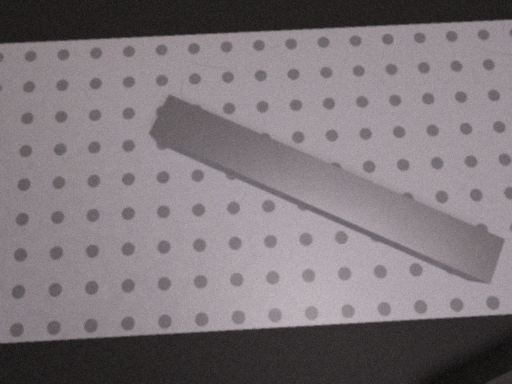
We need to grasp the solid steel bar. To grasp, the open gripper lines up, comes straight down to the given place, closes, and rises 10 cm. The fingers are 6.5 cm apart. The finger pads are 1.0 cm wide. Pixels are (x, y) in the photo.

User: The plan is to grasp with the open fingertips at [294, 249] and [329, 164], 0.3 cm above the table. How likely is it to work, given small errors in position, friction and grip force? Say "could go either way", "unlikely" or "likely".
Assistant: likely
